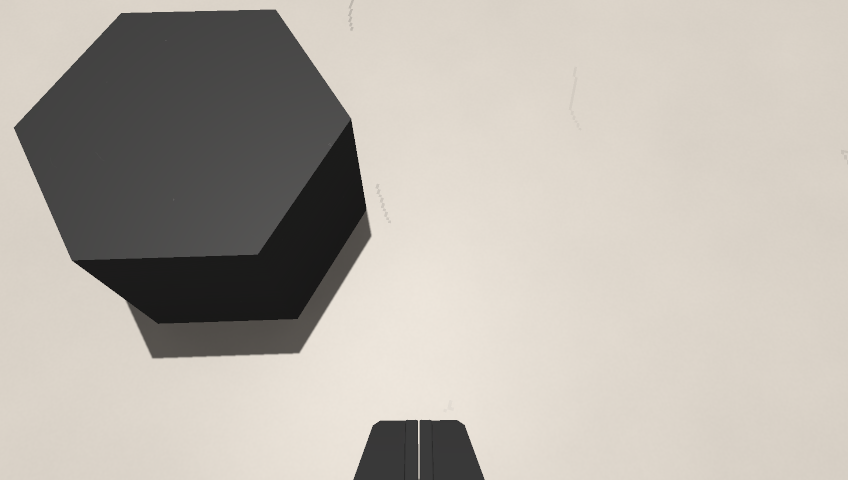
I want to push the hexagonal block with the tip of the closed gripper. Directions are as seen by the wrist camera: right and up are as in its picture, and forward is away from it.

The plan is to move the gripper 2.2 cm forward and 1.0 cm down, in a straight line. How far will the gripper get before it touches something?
All the way

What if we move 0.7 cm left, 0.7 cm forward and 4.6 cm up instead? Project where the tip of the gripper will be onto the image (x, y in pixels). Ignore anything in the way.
(382, 181)

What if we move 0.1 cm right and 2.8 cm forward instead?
(422, 392)

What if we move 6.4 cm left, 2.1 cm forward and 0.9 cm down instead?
(126, 442)

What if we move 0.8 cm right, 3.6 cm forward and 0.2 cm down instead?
(453, 393)

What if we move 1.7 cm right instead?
(511, 429)

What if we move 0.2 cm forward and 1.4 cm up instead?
(418, 352)

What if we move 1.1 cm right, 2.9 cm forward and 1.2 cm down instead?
(466, 445)
